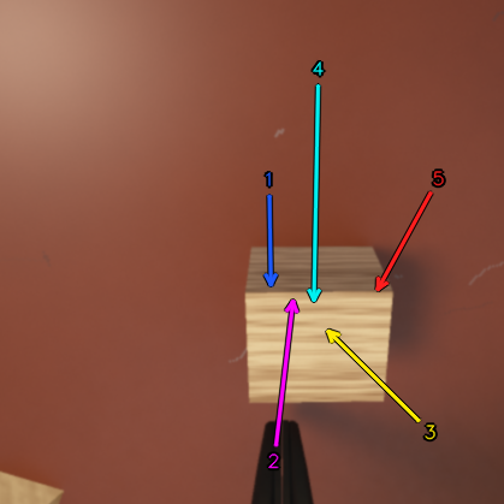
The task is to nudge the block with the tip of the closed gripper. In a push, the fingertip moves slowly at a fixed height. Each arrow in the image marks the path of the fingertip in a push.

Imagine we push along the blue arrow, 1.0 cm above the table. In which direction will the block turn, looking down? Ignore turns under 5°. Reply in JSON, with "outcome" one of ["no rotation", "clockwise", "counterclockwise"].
{"outcome": "counterclockwise"}
